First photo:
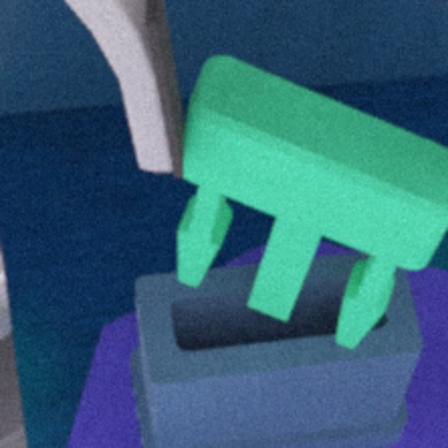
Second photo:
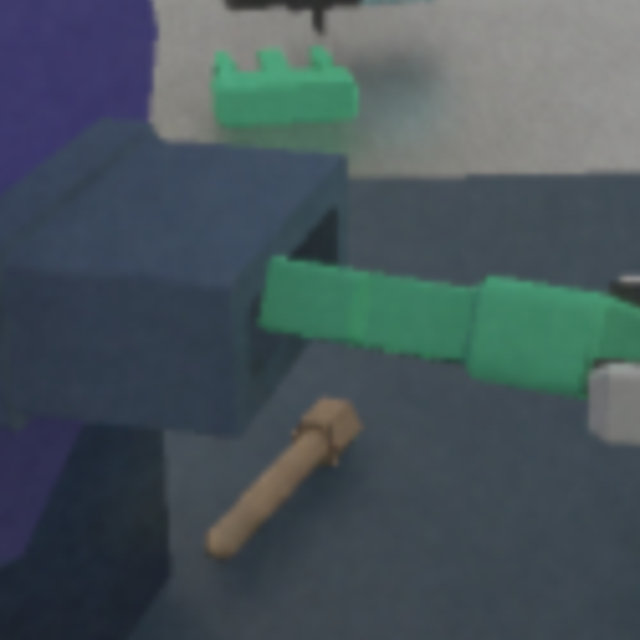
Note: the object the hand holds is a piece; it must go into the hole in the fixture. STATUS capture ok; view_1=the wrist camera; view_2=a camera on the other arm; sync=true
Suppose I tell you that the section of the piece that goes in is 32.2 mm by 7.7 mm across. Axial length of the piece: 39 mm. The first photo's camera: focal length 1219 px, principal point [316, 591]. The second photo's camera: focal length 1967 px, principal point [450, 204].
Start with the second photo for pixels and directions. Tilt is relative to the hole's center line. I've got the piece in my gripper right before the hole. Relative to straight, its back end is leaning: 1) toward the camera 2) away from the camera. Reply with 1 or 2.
1

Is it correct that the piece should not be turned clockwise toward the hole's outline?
Yes

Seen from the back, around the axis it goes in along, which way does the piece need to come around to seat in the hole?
Counterclockwise

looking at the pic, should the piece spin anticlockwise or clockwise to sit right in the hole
anticlockwise

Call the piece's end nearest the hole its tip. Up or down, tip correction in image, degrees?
Down 3°

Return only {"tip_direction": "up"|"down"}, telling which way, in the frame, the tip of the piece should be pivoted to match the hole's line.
{"tip_direction": "down"}

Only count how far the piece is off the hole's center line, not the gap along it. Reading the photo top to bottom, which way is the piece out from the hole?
Toward the bottom

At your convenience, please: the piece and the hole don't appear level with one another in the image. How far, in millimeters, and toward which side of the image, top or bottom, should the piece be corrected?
Toward the top, 1.8 mm

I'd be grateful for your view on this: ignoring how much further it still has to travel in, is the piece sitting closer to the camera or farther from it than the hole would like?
farther

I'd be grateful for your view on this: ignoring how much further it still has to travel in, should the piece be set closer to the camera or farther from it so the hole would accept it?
closer

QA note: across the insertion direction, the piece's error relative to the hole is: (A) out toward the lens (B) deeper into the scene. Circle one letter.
B

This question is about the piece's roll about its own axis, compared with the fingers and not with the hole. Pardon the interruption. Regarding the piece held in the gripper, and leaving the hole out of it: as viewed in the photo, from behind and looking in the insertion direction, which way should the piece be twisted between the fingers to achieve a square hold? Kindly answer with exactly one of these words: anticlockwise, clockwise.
anticlockwise

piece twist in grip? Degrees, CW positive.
+17°
